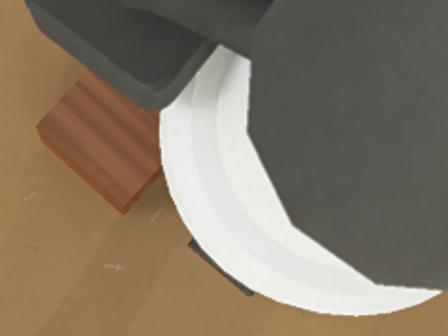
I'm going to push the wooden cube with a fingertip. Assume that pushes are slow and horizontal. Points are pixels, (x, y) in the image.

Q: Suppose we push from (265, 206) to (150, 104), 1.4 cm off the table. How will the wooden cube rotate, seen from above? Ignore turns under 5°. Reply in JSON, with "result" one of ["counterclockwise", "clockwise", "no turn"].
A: {"result": "counterclockwise"}
